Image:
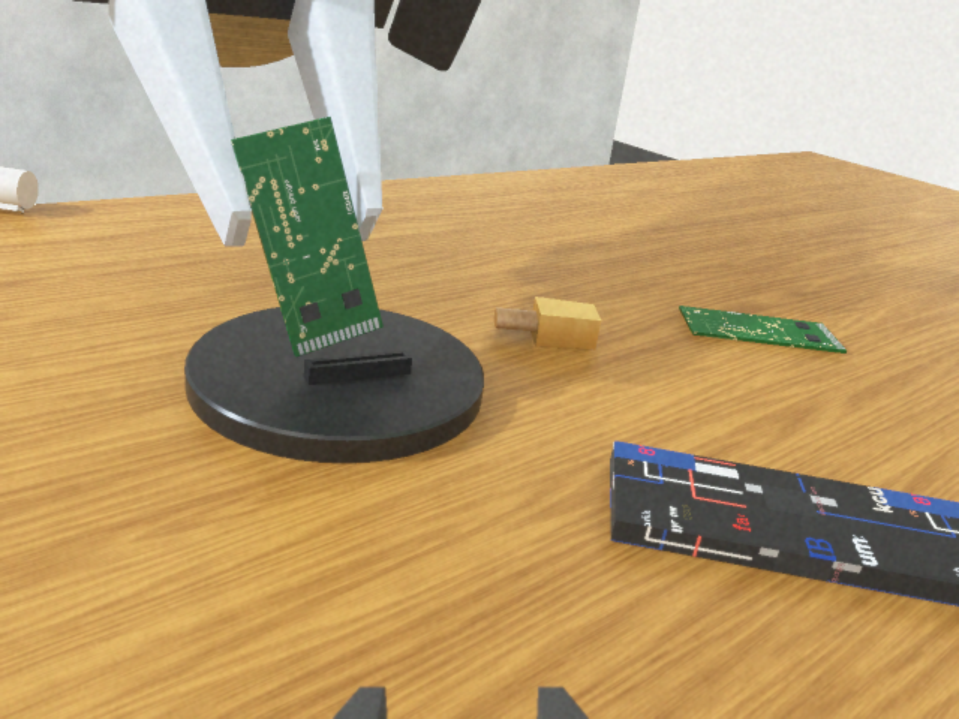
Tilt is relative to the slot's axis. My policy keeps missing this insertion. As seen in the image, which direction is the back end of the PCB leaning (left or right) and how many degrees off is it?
Left, 17 degrees
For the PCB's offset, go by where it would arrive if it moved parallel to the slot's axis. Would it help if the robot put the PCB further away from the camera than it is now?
No
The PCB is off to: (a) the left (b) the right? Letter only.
a
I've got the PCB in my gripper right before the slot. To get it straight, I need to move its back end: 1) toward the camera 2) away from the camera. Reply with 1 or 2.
1
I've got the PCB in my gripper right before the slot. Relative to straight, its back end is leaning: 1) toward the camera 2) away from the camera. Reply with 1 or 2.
2
